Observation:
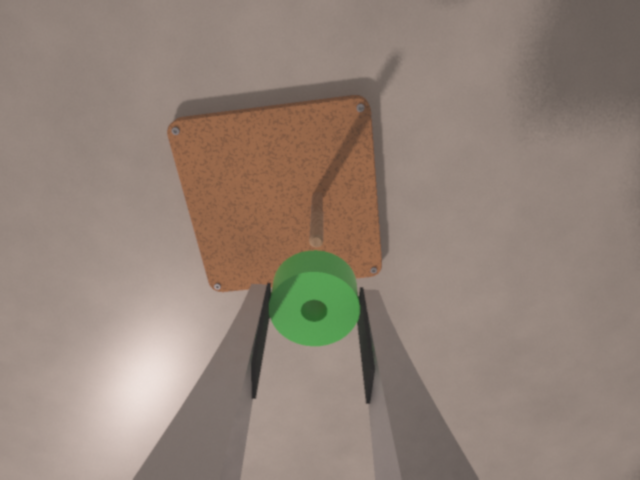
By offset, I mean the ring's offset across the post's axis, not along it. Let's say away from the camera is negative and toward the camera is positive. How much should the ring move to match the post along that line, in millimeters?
+0.9 mm

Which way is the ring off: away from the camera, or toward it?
away
